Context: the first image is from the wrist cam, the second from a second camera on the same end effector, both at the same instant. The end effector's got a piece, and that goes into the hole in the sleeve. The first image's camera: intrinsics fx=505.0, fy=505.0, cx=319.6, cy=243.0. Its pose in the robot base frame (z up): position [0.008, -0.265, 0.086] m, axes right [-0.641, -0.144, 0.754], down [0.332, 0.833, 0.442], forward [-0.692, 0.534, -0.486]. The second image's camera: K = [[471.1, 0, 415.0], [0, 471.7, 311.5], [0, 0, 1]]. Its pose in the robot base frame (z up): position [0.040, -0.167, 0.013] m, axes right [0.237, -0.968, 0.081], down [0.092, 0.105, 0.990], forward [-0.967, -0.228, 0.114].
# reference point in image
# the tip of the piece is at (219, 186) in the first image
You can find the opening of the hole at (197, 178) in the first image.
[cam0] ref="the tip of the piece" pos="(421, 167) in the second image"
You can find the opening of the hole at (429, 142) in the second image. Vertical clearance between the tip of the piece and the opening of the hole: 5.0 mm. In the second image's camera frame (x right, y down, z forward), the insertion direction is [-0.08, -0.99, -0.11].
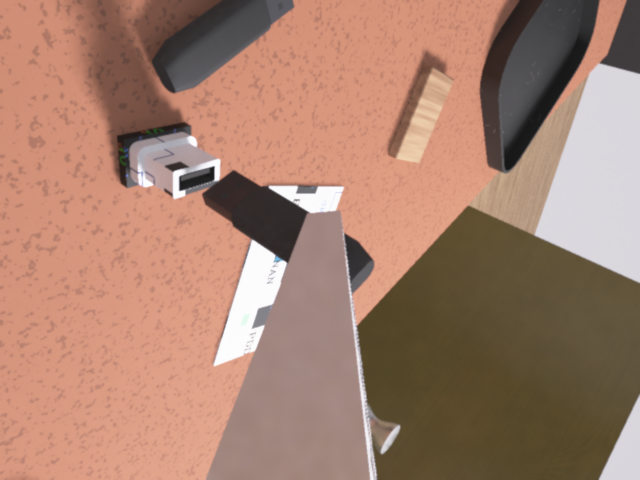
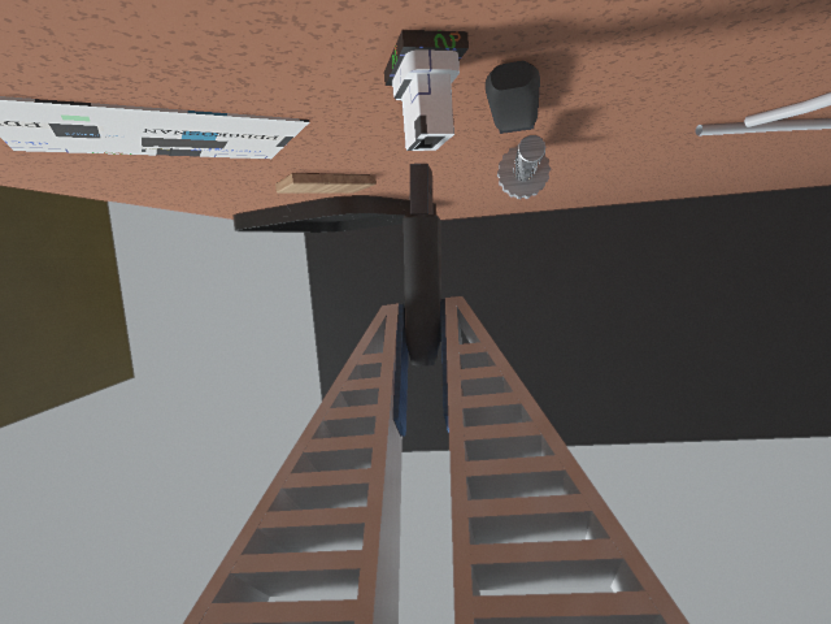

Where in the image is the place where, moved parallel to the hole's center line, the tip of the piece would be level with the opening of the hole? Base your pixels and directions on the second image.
(419, 146)

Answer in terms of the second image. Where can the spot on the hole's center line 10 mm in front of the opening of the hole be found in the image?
(432, 185)

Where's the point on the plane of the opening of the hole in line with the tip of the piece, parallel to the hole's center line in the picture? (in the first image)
(207, 179)

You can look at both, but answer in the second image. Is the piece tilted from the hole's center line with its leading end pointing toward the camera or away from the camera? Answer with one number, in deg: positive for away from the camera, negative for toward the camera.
-0.7

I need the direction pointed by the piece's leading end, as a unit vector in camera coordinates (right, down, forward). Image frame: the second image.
[-0.02, -0.99, -0.13]

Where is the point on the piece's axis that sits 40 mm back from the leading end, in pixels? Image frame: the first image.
(331, 258)

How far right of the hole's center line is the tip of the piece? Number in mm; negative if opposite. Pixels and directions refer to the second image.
-2

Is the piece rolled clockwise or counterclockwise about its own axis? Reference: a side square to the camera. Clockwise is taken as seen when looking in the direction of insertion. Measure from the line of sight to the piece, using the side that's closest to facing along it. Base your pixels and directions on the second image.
counterclockwise

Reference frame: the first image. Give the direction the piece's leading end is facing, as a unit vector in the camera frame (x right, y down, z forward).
[-0.76, -0.48, 0.43]

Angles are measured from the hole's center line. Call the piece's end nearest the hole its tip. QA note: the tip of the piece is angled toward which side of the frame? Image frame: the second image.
Right

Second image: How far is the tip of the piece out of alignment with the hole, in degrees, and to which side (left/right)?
3.6 degrees, right

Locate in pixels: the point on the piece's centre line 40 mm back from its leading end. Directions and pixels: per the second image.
(423, 326)

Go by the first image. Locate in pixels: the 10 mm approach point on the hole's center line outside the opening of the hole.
(221, 192)

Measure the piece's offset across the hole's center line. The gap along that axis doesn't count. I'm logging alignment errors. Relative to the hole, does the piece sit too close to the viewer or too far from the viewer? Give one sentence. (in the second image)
It sits too far from the viewer.

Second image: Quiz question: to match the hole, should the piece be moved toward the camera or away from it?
Toward it

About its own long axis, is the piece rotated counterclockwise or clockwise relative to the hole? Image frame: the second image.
counterclockwise
